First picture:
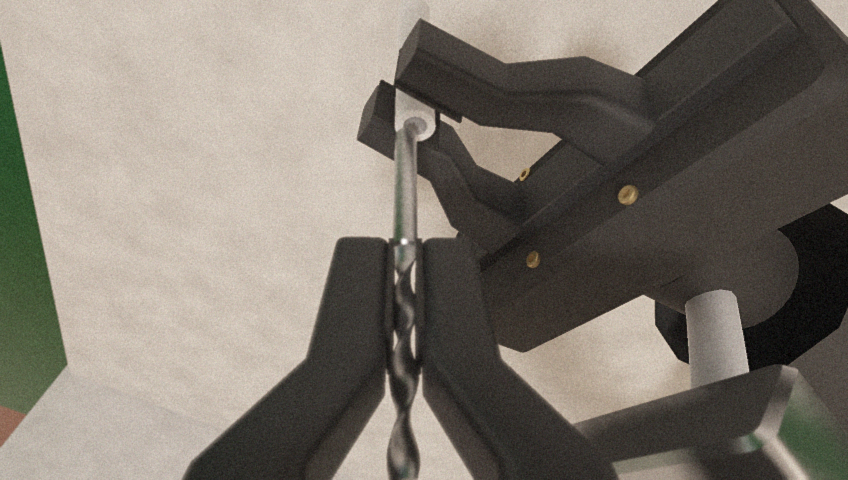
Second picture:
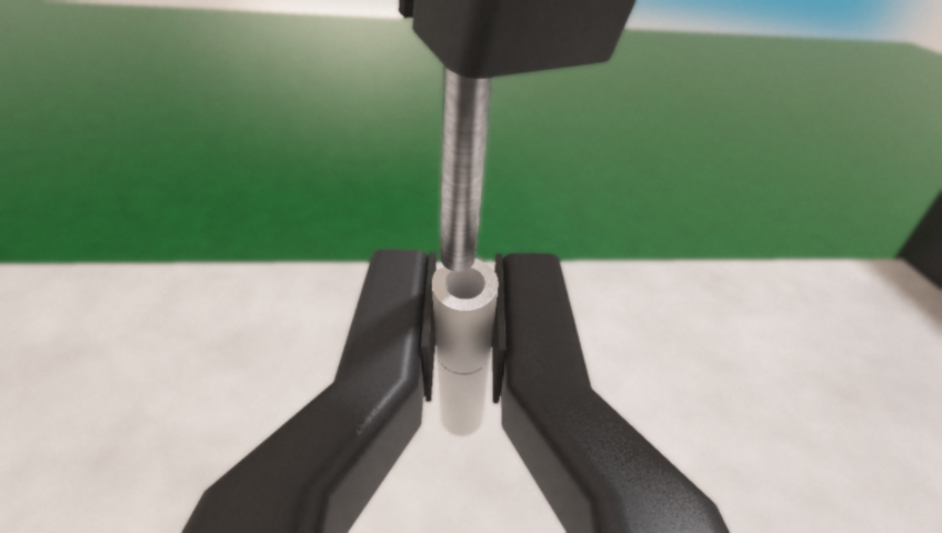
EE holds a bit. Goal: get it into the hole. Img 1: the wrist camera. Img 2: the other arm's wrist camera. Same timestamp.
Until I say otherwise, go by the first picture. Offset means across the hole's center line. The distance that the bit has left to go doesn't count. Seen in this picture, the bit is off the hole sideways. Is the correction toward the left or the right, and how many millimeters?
Toward the right, 2.2 mm
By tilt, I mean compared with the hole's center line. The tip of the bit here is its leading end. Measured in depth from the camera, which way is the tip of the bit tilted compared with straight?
Away from the camera
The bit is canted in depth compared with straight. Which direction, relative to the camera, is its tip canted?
Away from the camera
